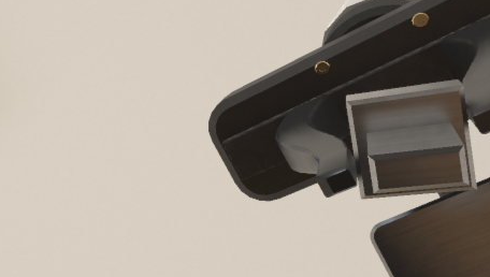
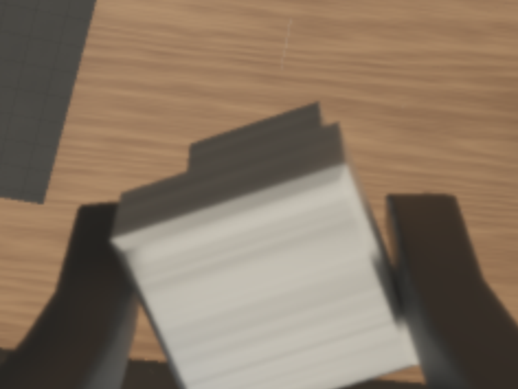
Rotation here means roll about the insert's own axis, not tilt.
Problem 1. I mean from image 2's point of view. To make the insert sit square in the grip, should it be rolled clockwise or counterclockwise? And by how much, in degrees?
Clockwise, 18°

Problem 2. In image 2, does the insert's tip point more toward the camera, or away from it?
Away
